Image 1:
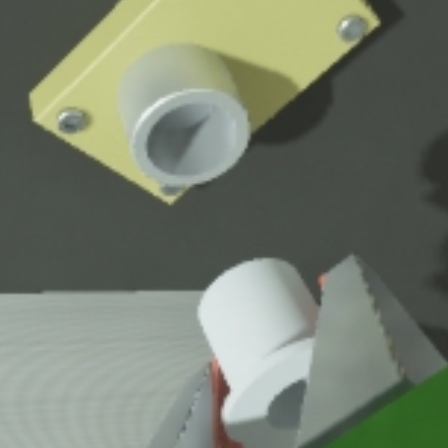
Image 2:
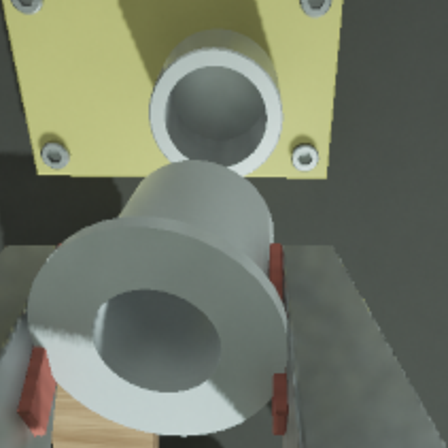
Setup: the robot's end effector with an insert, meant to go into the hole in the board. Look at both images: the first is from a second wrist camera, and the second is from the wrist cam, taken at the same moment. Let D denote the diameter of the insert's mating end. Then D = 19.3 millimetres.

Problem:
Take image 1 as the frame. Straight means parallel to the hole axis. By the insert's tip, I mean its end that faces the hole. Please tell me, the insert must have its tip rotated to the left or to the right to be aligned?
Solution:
To the right.
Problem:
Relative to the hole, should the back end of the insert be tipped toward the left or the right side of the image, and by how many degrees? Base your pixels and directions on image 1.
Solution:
Toward the left side, 6.0 degrees
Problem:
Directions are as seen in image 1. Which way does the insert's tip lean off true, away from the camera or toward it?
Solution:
Away
